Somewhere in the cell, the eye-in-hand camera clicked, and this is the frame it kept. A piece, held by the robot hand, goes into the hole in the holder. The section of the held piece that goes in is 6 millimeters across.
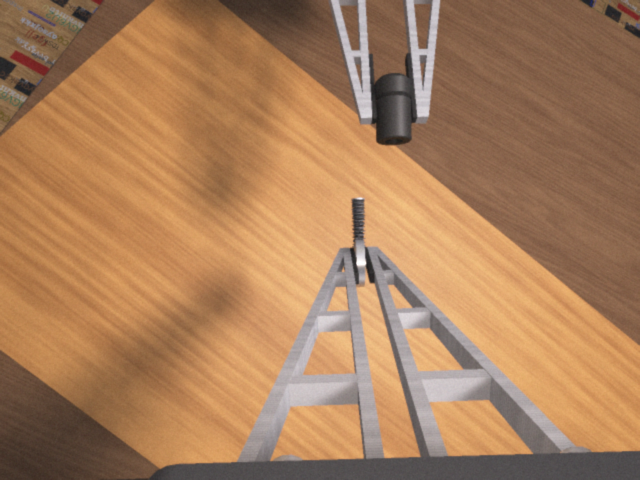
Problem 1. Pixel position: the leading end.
(358, 198)
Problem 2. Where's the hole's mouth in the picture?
(393, 141)
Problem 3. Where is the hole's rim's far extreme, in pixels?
(393, 143)
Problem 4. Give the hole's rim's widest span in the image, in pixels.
18 px
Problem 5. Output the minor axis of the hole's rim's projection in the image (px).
4 px
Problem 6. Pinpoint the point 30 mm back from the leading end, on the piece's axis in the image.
(359, 270)
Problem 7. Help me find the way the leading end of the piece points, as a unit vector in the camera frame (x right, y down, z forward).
[-0.02, -1.00, 0.02]
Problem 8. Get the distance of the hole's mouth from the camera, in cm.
16.7 cm
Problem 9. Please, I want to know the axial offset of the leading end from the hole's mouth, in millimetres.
19.4 mm
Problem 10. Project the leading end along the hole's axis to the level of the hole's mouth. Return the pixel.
(357, 151)
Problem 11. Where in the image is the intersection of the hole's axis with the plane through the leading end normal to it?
(394, 192)
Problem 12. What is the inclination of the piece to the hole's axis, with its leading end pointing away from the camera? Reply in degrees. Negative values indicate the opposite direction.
0
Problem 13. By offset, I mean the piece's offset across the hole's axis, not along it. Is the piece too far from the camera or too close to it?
Too far from the camera, by 14.6 mm.
